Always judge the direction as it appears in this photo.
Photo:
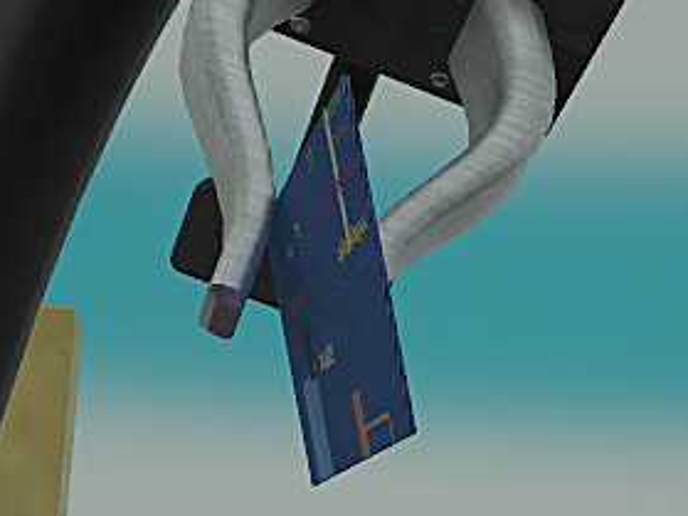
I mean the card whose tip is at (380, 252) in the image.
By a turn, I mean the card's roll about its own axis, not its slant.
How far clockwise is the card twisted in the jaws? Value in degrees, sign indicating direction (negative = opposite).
-30
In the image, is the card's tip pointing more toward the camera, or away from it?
Toward
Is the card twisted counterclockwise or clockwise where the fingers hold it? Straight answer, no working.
Counterclockwise
